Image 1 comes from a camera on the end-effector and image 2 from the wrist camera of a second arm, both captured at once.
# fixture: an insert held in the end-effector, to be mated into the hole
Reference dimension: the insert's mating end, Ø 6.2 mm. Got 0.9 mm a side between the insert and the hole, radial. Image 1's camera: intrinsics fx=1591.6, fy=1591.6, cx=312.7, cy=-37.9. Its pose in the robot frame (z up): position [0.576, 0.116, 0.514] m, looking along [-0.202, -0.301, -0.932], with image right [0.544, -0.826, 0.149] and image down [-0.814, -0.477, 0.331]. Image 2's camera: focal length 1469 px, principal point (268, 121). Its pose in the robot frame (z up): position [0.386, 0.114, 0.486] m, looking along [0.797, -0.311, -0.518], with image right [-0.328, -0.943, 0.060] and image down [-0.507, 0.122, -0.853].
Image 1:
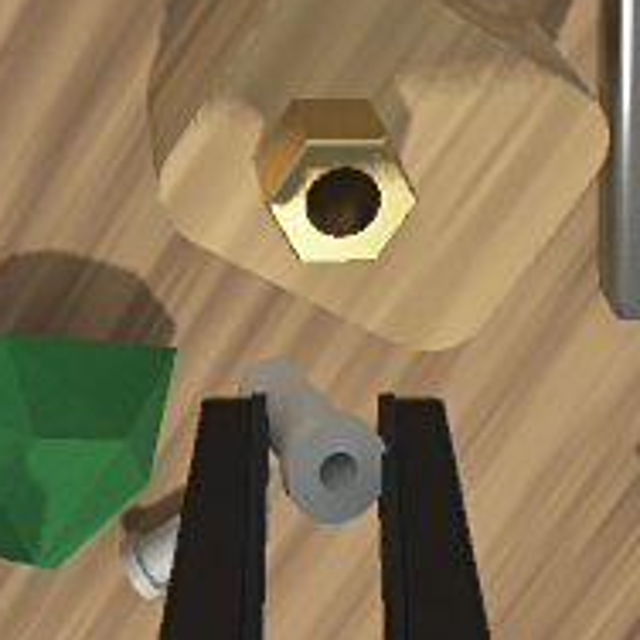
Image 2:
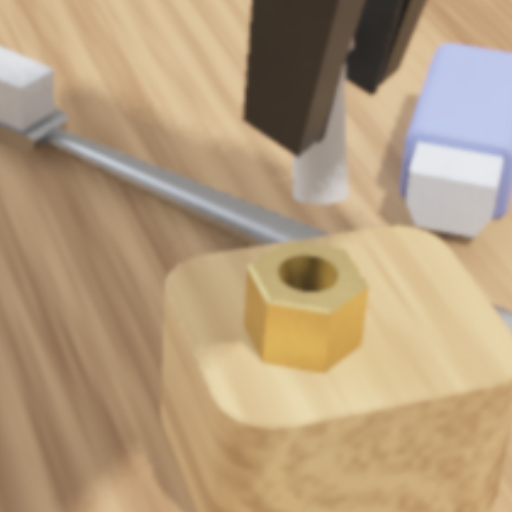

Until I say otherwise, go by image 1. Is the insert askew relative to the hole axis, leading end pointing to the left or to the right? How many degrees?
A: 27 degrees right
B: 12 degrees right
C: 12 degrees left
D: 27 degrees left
C
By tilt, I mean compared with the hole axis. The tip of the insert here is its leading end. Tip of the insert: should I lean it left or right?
Right.
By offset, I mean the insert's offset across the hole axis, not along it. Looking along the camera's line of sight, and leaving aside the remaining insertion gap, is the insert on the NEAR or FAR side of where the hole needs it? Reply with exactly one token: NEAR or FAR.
FAR
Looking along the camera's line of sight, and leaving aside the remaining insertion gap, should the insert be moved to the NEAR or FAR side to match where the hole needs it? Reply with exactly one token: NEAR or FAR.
NEAR
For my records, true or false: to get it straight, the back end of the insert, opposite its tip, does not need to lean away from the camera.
False
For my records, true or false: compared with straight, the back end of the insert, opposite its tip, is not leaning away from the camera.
True
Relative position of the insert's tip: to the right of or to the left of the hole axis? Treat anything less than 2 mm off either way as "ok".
left
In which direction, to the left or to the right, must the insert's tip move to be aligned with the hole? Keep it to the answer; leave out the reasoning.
right
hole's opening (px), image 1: (342, 202)
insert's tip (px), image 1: (270, 390)
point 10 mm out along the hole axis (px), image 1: (360, 252)
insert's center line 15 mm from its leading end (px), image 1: (321, 451)
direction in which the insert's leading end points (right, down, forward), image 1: [-0.30, -0.07, 0.95]
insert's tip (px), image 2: (321, 195)
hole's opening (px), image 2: (308, 273)
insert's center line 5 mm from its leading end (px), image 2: (319, 153)
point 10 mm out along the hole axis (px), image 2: (314, 209)
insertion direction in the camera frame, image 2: [-0.06, 0.85, 0.52]
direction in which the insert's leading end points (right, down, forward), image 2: [0.04, 0.96, 0.26]
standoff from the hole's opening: 20.6 mm
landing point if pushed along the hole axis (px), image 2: (307, 334)
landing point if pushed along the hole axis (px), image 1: (245, 273)
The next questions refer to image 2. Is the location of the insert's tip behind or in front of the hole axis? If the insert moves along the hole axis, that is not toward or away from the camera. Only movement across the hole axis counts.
in front
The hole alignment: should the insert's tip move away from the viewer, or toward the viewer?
away
